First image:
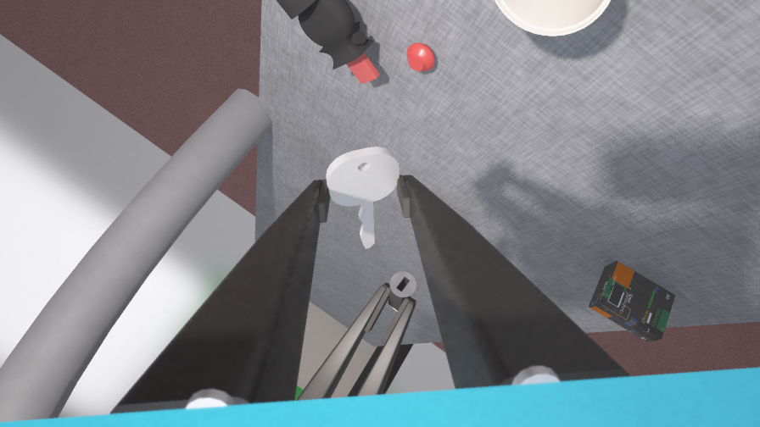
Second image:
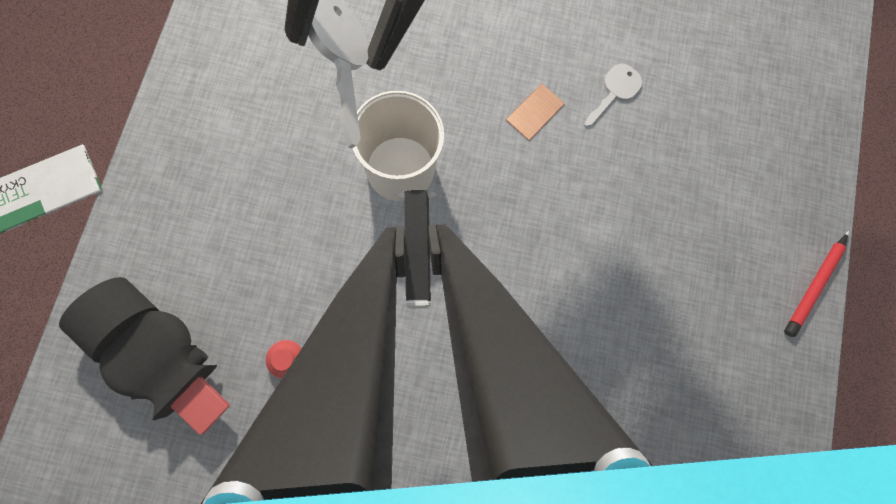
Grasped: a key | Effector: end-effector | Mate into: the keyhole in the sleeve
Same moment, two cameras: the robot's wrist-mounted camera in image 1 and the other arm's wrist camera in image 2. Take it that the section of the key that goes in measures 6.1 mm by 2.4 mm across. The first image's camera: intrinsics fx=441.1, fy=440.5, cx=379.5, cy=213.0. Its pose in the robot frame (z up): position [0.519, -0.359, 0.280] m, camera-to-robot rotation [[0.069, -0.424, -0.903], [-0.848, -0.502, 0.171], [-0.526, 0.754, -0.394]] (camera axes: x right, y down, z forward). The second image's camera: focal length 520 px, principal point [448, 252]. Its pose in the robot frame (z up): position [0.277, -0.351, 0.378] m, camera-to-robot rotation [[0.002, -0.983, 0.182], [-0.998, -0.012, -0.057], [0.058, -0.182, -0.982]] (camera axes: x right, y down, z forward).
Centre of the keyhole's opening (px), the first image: [403, 284]
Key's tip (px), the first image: [367, 246]
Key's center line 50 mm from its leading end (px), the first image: [362, 168]
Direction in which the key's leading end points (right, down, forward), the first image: [0.01, 0.59, 0.81]
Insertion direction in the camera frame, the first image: [-0.01, 0.40, 0.92]
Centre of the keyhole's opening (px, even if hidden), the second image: [416, 194]
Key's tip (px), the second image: [352, 146]
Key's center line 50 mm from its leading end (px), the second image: [335, 19]
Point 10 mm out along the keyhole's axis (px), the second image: [416, 163]
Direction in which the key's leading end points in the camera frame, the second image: [0.17, 0.94, -0.29]
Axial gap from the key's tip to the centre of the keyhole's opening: 16.5 mm
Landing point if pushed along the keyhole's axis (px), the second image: [352, 196]
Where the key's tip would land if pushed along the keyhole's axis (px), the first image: [367, 257]
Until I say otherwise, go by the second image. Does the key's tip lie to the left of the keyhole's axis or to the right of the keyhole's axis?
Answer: Left
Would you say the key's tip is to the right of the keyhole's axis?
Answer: No
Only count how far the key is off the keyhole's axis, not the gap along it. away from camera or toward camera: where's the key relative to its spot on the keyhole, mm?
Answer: away from camera, 3.2 mm
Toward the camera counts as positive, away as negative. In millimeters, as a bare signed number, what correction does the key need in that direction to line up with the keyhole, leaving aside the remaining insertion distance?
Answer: 3.2
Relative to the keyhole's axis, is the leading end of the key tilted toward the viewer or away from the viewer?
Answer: Toward
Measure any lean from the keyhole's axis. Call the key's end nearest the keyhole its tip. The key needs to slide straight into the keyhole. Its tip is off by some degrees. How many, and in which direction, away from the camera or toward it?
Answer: 10.8 degrees, toward the camera.
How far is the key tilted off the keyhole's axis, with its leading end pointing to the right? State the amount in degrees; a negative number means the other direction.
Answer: 7.1
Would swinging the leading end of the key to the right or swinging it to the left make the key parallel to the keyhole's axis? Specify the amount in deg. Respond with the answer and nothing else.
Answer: Left, 7.1°
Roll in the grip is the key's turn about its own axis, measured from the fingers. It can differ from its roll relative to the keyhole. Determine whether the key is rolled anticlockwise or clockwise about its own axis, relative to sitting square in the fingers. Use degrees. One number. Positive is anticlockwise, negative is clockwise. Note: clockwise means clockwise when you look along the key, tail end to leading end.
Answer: 12.7
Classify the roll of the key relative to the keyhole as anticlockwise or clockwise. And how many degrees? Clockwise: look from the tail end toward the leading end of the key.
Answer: Clockwise, 36.4°
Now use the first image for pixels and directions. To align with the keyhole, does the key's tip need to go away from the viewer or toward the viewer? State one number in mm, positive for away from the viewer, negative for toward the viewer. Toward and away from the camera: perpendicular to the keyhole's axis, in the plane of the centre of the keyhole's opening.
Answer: -11.0
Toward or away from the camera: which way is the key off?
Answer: Away from the camera
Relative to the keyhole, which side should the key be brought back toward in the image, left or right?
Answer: Right
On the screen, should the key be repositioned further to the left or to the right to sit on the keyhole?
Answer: It should be repositioned further to the right.
